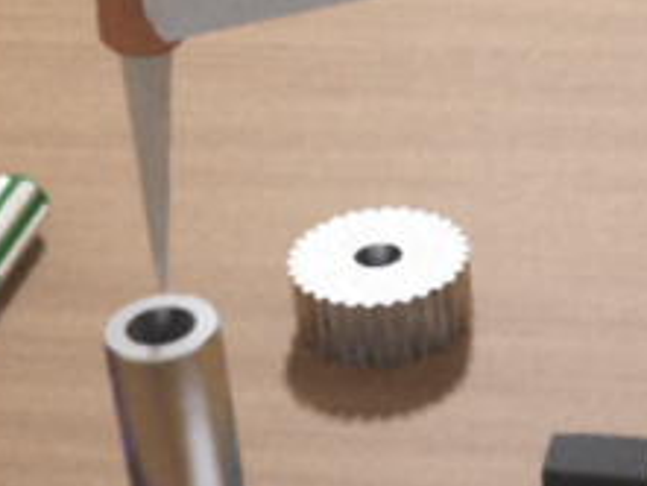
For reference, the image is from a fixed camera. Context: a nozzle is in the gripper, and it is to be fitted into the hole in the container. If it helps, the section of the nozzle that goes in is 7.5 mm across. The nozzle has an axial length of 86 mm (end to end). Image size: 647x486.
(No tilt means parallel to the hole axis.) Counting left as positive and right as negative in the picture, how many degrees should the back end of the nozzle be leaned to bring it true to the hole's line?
4°
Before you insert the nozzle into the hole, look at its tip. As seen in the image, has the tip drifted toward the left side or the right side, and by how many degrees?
The left side, 4 degrees
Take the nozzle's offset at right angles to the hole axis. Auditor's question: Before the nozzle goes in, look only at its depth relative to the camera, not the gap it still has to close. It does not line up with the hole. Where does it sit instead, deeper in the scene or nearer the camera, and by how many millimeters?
Deeper in the scene, 3.5 mm
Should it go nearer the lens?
Yes
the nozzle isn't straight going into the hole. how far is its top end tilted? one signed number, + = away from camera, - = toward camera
-2°
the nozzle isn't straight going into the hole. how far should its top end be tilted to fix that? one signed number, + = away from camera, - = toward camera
+2°
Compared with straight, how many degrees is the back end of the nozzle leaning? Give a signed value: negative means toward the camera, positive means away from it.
-2°
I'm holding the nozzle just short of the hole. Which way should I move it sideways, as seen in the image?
Left.
